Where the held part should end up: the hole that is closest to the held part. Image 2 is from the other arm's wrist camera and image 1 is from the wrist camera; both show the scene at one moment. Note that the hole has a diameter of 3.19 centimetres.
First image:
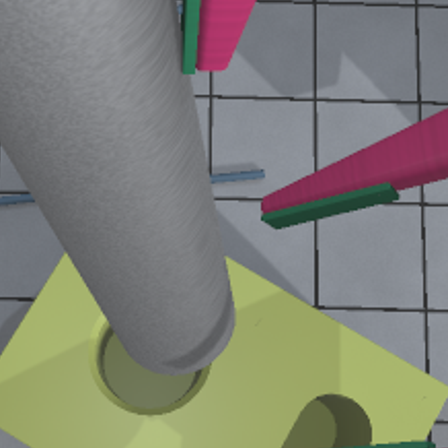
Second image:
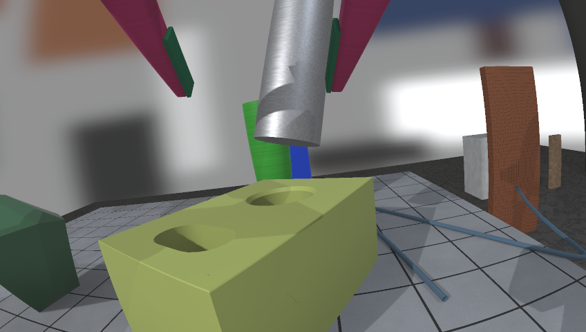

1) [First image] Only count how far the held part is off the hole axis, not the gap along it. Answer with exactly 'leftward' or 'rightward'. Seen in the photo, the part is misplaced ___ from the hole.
rightward

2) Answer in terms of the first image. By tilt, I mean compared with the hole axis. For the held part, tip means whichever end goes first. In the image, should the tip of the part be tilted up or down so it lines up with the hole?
up

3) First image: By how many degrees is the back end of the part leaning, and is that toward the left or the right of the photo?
10°, toward the left.

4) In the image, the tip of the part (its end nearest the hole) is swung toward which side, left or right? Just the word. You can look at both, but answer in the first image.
right

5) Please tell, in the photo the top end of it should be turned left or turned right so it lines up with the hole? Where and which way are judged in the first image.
right

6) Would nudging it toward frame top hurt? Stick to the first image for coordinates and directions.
Yes

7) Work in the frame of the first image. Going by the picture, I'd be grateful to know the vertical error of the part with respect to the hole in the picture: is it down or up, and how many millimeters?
Up, 6.8 mm
